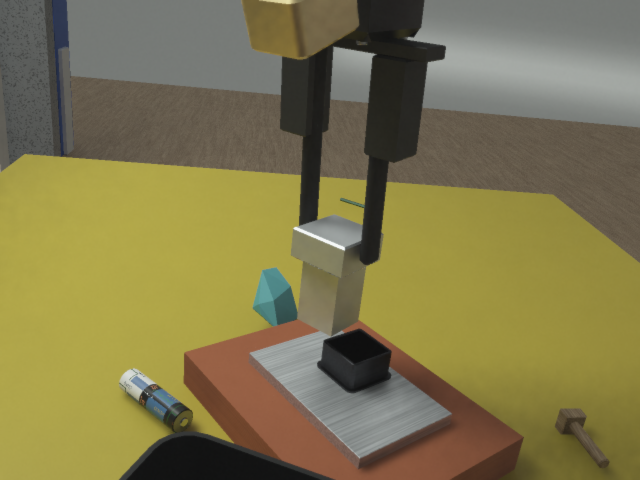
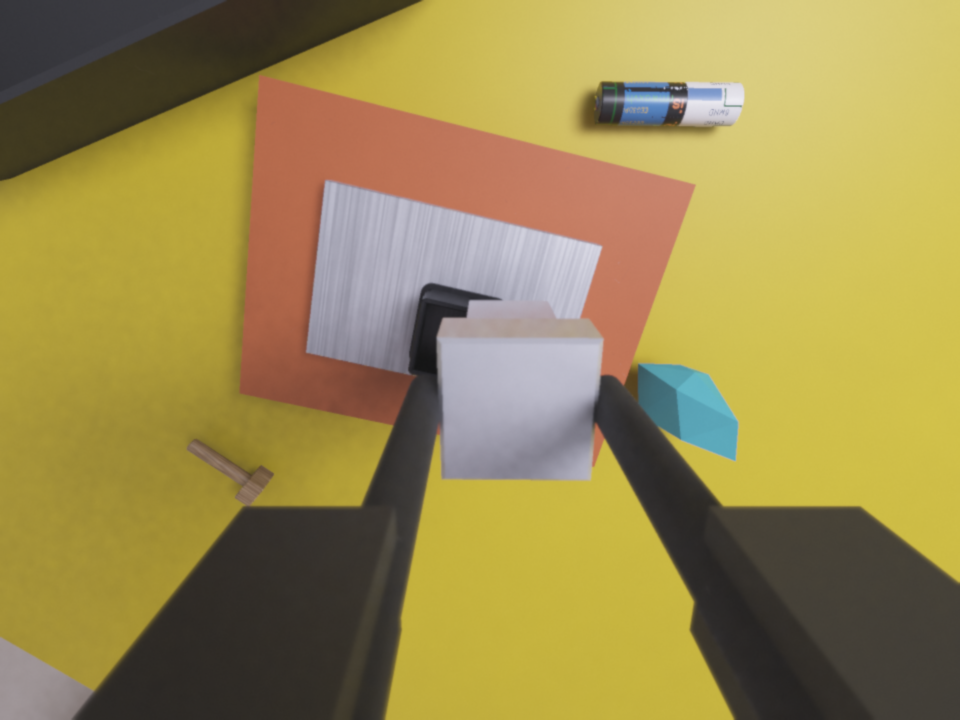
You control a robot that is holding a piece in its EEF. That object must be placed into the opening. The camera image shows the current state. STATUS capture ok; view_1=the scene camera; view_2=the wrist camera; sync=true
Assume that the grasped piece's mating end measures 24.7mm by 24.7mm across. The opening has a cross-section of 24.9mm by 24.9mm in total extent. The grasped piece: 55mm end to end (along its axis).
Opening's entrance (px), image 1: (357, 345)
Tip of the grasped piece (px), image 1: (327, 320)
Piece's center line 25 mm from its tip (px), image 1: (332, 280)
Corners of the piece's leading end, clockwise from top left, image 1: (297, 318), (324, 305), (358, 321), (331, 336)
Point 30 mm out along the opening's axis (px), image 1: (364, 298)
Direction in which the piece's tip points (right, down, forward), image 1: [-0.10, 0.92, 0.39]
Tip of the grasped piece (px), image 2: (507, 337)
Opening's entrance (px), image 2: (454, 345)
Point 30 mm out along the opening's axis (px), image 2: (447, 378)
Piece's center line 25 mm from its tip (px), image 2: (511, 365)
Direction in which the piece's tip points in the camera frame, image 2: [0.01, -0.35, 0.94]
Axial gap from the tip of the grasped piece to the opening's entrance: 10.7 mm
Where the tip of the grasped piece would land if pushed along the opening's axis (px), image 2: (506, 328)
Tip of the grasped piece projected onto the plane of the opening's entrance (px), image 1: (325, 336)
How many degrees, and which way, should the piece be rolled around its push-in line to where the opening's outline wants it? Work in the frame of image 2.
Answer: 13° clockwise.
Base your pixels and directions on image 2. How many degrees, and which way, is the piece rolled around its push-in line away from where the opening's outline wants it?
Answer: 13° counterclockwise.
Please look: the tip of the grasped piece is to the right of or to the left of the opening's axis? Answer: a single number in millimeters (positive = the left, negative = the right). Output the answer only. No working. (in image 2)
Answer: -17.9
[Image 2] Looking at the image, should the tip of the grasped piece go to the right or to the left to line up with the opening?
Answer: Left
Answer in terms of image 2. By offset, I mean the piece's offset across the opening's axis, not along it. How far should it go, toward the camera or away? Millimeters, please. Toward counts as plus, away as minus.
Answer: -7.0 mm
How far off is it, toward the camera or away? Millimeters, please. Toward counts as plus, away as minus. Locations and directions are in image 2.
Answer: +7.0 mm
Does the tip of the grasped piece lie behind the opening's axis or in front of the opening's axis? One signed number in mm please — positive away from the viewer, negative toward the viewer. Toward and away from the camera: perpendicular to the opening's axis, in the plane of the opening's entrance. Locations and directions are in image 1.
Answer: 4.9
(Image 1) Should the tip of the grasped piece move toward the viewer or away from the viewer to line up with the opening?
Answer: Toward
